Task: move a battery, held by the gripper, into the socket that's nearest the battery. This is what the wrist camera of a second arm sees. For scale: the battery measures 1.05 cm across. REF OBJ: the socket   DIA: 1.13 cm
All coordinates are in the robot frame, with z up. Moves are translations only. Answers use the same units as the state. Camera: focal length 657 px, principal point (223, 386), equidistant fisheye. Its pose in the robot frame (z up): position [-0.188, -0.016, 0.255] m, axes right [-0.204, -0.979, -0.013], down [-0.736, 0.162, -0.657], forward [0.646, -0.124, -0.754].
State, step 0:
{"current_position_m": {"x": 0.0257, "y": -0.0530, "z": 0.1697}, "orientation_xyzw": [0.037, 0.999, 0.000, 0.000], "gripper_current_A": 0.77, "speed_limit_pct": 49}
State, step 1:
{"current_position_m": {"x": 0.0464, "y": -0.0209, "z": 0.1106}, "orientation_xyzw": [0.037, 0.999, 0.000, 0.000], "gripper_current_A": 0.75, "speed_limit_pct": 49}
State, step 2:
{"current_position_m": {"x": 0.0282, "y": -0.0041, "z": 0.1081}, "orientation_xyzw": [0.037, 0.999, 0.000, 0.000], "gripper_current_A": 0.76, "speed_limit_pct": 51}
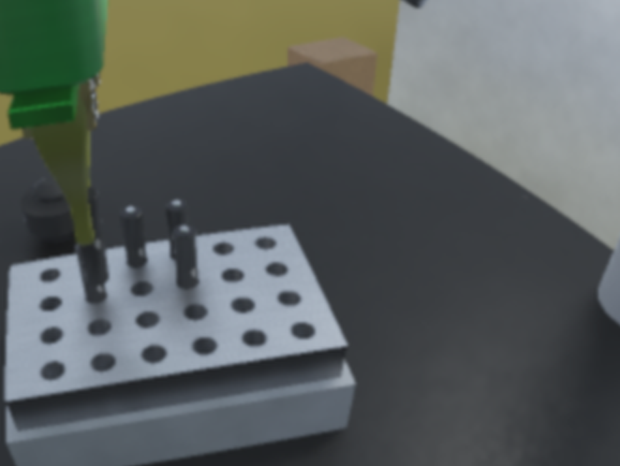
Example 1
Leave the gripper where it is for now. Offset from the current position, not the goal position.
{"x": 0.0000, "y": 0.0000, "z": 0.0000}

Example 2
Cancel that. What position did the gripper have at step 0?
{"x": 0.0257, "y": -0.0530, "z": 0.1697}
